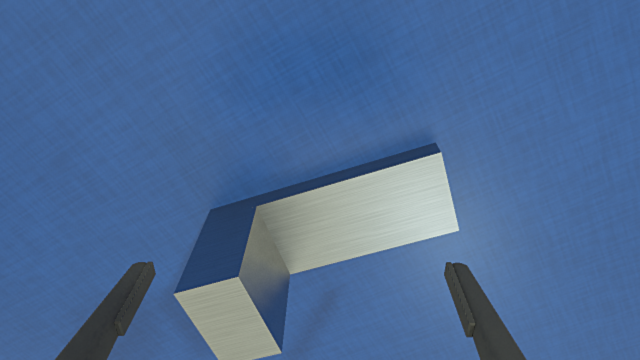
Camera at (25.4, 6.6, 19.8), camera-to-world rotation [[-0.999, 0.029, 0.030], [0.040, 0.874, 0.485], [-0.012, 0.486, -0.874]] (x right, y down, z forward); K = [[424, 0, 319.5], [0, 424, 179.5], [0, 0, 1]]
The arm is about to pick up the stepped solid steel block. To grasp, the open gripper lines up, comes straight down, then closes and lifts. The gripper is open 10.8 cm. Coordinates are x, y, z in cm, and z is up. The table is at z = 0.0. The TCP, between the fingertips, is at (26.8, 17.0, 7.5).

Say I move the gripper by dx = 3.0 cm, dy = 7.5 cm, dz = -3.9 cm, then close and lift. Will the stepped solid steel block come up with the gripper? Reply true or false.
false

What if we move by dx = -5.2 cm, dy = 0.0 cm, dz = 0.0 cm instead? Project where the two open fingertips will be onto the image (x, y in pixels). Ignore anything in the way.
(292, 264) and (585, 264)

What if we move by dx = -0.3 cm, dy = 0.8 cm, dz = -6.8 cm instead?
(208, 193) and (416, 193)
